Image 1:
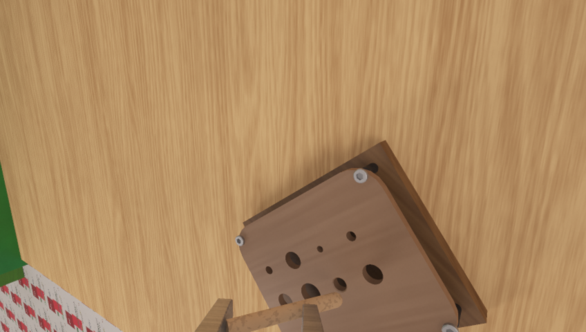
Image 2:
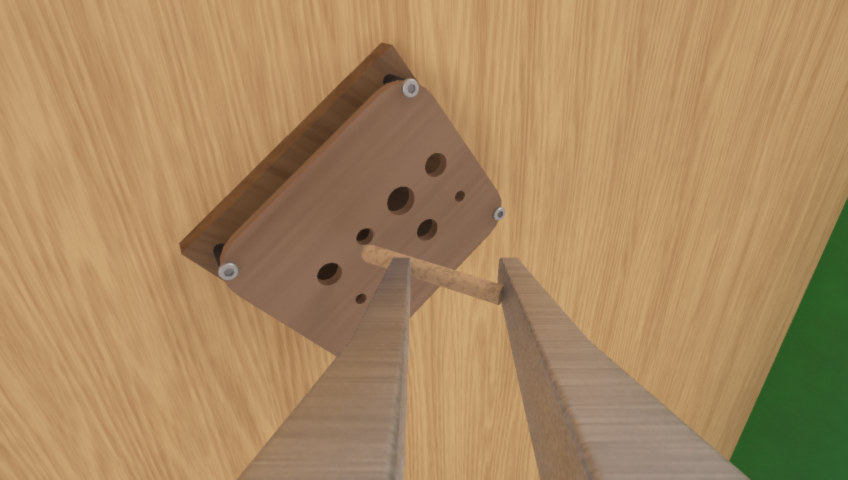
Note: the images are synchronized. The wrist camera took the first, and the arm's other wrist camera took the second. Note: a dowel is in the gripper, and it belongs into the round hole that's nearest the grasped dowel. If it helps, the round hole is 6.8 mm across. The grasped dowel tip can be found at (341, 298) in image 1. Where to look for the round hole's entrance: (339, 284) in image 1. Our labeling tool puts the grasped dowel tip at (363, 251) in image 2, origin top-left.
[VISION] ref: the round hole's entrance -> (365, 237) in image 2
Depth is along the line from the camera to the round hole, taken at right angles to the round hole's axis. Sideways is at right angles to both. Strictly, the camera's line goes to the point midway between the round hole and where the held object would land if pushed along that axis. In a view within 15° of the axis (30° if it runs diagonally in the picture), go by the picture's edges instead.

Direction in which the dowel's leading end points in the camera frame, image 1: [0.90, -0.05, 0.43]

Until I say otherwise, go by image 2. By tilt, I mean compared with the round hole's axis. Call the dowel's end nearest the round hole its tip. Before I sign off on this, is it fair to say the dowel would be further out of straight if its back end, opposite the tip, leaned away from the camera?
Yes

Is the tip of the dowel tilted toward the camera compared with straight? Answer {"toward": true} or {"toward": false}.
{"toward": true}
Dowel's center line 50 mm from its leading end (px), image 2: (496, 293)
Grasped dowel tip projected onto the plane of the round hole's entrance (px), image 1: (349, 288)
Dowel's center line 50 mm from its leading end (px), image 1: (230, 327)
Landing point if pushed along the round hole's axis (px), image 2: (353, 241)

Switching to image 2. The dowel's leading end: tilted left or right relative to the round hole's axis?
Left

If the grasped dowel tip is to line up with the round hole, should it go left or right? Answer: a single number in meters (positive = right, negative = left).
+0.0042

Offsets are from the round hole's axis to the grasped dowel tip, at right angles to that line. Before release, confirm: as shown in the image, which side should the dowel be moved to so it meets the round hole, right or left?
Right
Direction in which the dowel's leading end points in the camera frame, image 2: [-0.88, -0.25, 0.40]
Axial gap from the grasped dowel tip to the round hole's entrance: 0.0090 m
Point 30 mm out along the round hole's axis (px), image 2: (402, 275)
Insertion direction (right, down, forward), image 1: [0.54, -0.20, 0.82]
